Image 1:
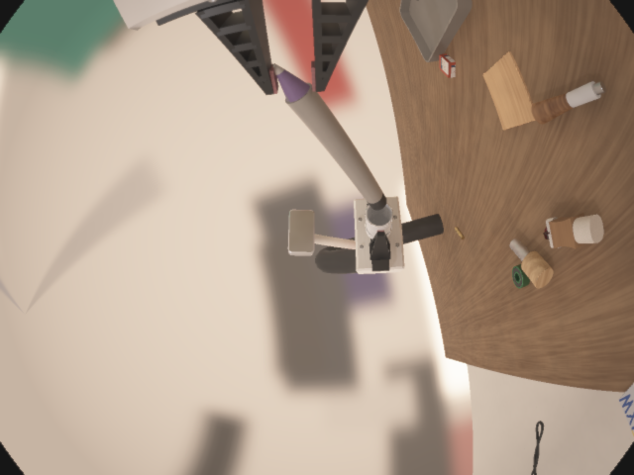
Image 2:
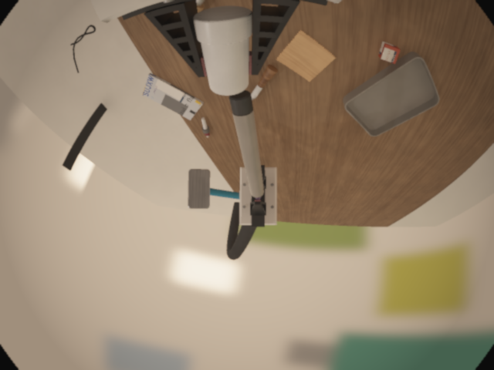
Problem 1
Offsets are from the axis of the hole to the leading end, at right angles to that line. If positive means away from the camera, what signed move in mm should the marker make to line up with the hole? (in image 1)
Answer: -6.7 mm

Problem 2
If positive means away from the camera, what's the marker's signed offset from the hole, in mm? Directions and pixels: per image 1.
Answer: +6.7 mm

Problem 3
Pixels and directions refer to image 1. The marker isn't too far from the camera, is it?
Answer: Yes, it is.

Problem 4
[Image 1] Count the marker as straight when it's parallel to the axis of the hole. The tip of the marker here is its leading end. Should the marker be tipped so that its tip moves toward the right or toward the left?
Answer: Its tip should move toward the left.

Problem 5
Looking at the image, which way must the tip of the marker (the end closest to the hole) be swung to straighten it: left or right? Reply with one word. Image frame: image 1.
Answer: left

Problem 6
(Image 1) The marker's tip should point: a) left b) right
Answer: a

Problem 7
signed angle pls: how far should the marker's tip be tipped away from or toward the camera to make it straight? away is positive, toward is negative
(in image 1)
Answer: +6°

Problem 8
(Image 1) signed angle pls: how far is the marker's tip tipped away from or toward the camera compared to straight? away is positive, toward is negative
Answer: -6°
